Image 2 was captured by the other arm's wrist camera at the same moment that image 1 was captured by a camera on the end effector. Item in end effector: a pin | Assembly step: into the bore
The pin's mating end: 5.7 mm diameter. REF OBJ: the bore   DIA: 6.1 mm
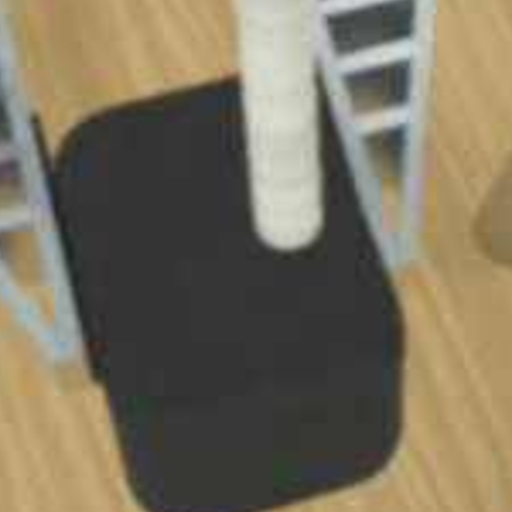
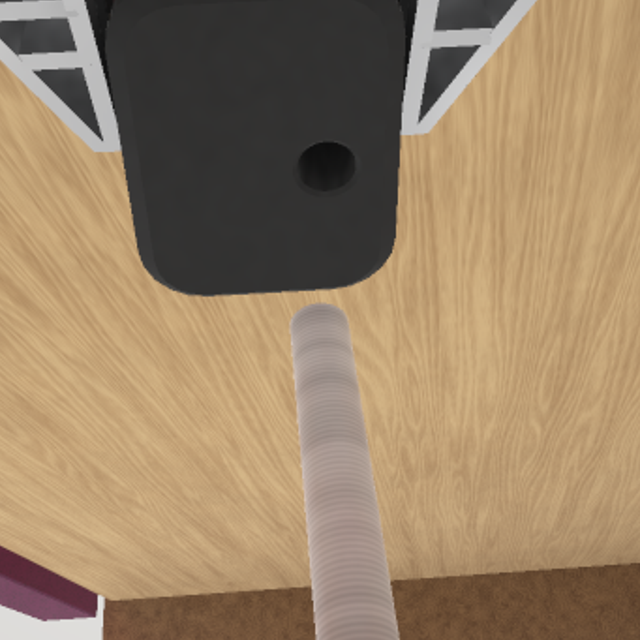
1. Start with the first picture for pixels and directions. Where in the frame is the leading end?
(288, 219)
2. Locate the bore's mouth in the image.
(288, 221)
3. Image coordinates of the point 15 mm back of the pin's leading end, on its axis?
(281, 116)
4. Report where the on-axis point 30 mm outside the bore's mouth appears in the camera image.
(274, 22)
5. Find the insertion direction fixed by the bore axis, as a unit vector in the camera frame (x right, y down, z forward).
[0.05, 0.70, 0.71]
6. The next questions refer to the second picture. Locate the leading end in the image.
(319, 325)
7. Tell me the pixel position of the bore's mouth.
(327, 169)
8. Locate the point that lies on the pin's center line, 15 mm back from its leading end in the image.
(334, 450)
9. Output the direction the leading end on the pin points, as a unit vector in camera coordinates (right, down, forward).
[-0.03, -0.59, 0.81]
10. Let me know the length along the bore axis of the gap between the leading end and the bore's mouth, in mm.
14
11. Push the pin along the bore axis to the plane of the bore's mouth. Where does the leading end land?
(308, 236)
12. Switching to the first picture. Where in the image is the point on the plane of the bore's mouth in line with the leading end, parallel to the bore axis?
(294, 302)
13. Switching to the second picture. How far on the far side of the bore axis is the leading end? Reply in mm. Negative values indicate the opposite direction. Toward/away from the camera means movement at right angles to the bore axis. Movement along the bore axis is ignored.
8
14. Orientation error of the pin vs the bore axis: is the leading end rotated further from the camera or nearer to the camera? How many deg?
0.0°
